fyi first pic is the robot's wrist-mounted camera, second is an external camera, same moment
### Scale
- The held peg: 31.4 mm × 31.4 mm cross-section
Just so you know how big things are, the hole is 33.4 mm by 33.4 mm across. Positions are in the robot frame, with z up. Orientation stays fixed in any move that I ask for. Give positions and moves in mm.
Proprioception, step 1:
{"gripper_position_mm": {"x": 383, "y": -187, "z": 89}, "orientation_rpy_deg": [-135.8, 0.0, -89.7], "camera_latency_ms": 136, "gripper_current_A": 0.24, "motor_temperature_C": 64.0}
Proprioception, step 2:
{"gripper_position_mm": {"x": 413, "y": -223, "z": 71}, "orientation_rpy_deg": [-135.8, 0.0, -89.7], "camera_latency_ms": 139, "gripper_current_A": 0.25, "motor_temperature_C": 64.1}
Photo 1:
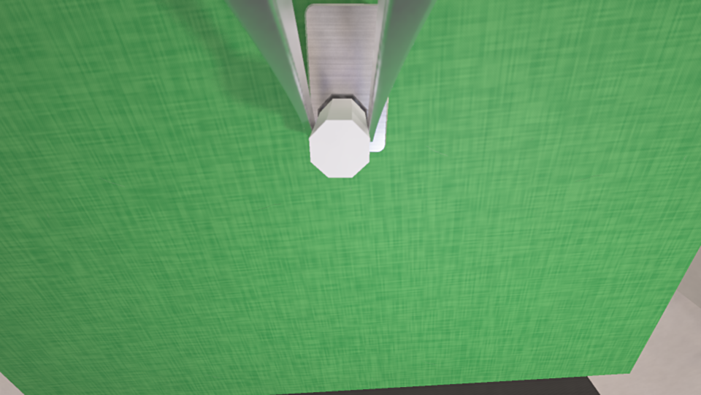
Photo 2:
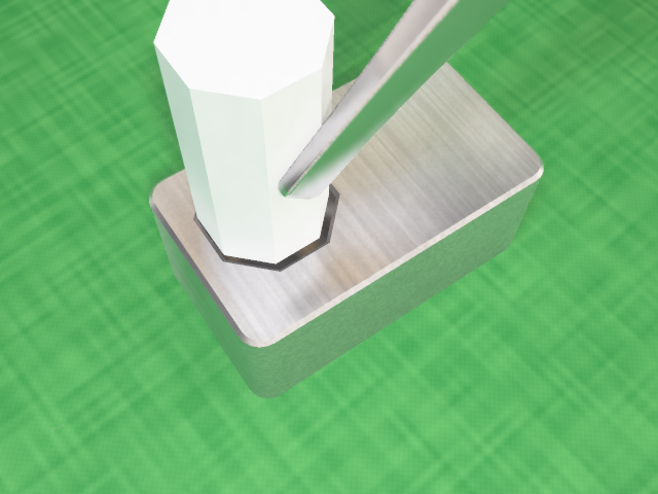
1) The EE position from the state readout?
{"x": 413, "y": -223, "z": 71}

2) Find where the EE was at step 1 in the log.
{"x": 383, "y": -187, "z": 89}

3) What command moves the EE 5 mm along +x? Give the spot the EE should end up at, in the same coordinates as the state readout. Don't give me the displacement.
{"x": 418, "y": -223, "z": 71}

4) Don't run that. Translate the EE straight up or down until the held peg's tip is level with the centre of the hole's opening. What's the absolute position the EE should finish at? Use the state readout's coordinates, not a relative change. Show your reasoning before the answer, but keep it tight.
Now at {"x": 413, "y": -223, "z": 71}
Move by {"x": 0, "y": 0, "z": -1}
x: 413 + 0 = 413
y: -223 + 0 = -223
z: 71 - 1 = 70
=> {"x": 413, "y": -223, "z": 70}
